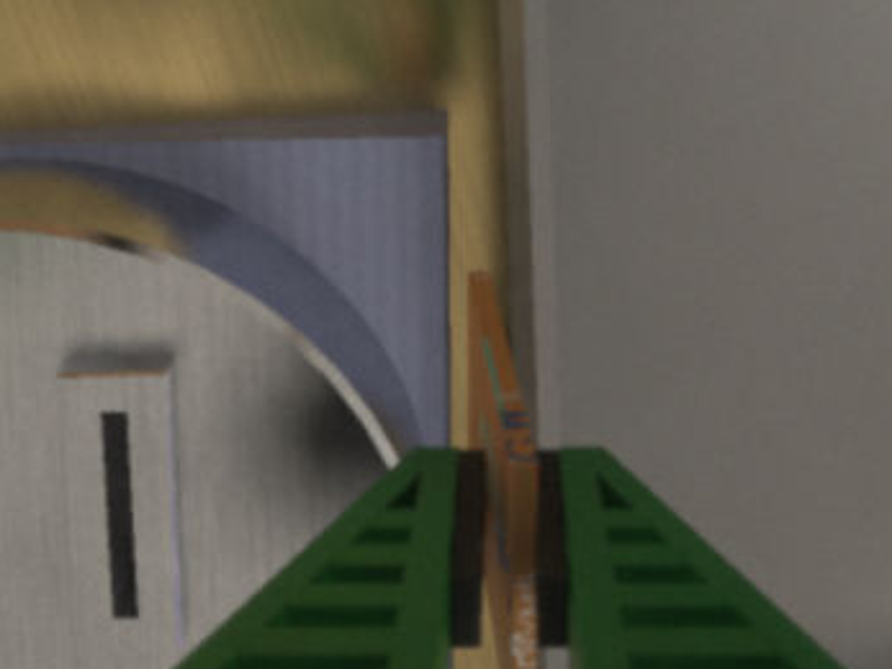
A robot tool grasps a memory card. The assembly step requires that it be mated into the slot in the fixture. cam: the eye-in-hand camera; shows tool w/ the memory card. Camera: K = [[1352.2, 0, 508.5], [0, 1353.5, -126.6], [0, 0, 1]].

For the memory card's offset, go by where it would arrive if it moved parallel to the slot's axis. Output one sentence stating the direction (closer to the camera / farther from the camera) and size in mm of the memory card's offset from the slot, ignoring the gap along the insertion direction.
The memory card is 25.6 mm closer to the camera.
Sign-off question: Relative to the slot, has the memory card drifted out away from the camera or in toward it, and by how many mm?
In toward the camera, 25.6 mm
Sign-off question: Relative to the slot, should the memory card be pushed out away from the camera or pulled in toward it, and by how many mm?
Out away from the camera, 25.6 mm
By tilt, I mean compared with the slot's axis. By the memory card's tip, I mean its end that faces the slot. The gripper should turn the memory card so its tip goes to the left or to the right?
So the tip goes to the right.
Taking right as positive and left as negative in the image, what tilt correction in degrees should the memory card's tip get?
5°
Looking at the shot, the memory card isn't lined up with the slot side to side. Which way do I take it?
Left
